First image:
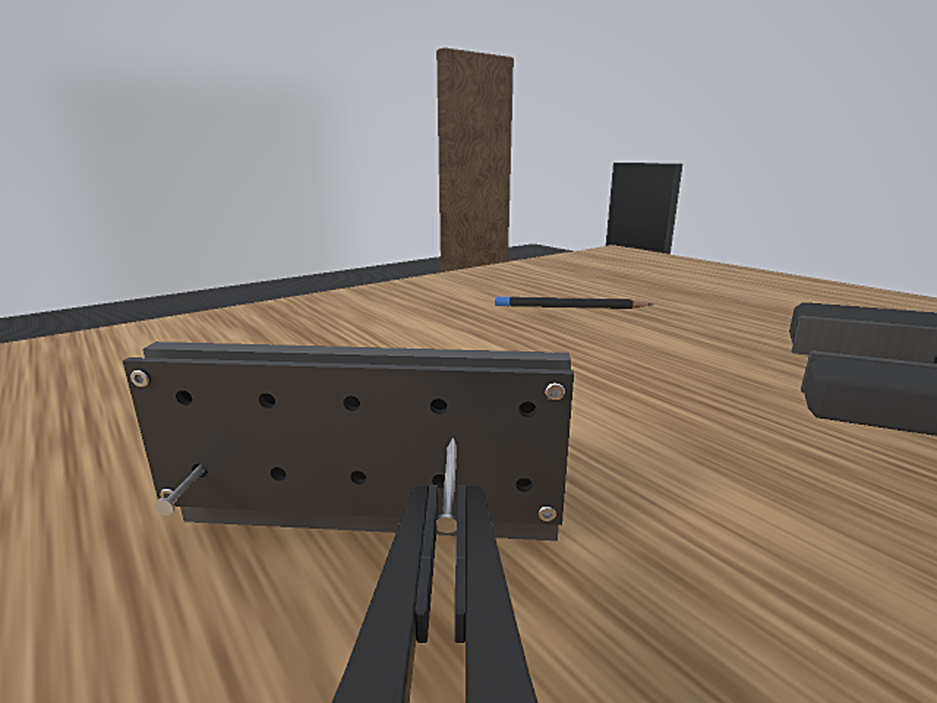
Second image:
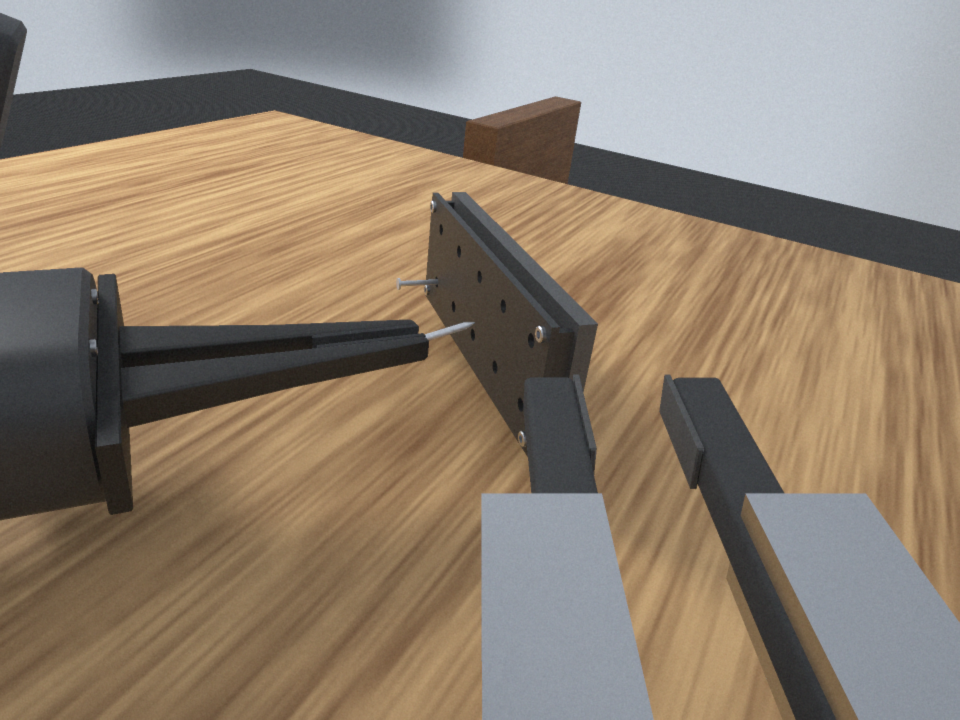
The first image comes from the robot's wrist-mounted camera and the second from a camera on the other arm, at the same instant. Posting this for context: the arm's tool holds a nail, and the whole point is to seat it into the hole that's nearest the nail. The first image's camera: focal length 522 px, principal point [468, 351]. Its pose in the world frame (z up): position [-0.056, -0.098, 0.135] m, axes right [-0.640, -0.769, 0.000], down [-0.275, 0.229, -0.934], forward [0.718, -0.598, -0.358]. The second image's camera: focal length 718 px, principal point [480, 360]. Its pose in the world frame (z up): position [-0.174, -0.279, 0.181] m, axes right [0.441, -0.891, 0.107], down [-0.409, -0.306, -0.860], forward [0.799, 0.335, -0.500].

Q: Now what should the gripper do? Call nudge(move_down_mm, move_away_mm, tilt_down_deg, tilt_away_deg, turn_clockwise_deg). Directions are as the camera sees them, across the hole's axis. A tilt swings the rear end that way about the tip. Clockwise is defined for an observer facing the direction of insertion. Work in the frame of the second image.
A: nudge(-5.7, 3.7, -13, -4, 0)
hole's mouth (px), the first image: [438, 406]
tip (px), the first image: [453, 438]
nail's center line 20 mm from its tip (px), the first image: [449, 491]
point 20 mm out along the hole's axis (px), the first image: [429, 438]
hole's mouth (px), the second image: [503, 306]
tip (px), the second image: [474, 322]
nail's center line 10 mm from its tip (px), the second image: [450, 330]
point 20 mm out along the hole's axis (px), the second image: [455, 309]
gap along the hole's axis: 13.6 mm
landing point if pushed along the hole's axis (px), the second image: [507, 320]
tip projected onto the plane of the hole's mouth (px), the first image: [457, 416]

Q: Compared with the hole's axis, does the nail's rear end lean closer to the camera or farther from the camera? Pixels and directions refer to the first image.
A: farther

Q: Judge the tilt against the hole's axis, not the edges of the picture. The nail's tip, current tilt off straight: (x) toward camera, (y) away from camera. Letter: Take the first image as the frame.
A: x
